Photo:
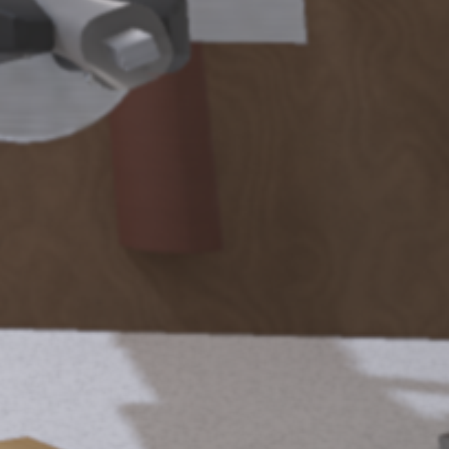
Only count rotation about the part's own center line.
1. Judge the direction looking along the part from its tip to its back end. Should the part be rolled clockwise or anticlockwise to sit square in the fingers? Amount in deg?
Clockwise, 21.7°

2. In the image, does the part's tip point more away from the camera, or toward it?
Toward

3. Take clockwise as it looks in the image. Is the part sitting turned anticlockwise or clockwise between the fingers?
Anticlockwise
